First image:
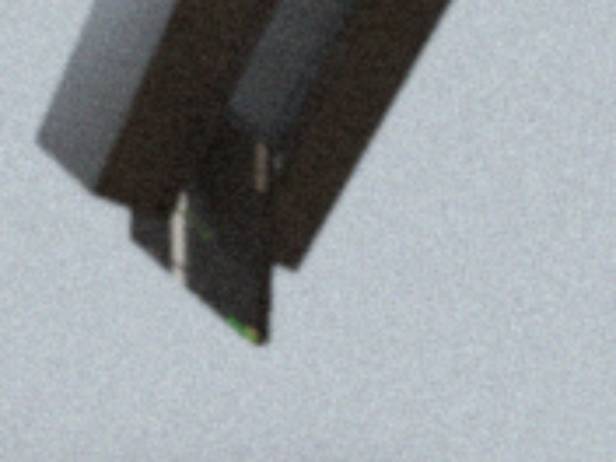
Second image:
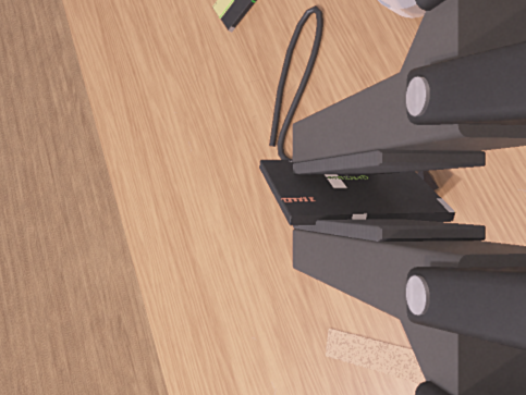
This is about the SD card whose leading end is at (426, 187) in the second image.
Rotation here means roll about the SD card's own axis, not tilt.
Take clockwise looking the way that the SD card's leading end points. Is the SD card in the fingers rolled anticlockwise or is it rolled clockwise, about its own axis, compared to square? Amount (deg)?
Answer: 28° clockwise
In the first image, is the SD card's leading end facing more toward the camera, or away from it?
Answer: Toward
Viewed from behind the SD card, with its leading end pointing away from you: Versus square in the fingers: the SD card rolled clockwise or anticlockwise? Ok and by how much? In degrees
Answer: 28° clockwise
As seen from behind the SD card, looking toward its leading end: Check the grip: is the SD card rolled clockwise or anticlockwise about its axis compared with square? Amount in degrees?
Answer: 28° clockwise
